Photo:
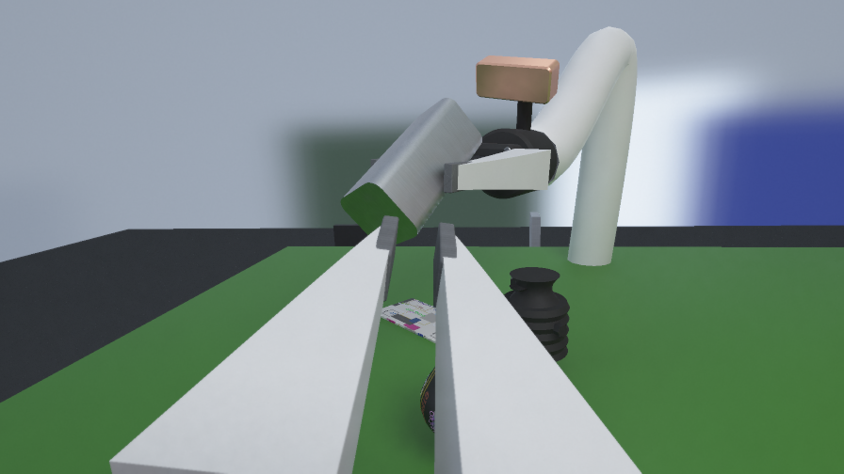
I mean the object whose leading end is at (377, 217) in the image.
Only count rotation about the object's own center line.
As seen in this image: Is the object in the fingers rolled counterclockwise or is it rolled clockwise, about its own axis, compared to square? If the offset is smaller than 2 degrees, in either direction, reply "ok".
counterclockwise
